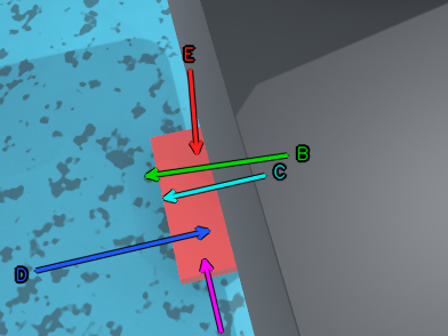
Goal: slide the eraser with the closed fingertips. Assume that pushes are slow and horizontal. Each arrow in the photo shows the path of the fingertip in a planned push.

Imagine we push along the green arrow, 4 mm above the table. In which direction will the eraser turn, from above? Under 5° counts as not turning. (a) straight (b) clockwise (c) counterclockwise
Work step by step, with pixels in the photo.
The push goes from (286, 155) to (147, 175).
In the photo, it goes mostly left.
The center of mass is at (194, 202).
The push's line passes above the center of mass.
Pushing left, above the center of mass, turns it counterclockwise.
Answer: c
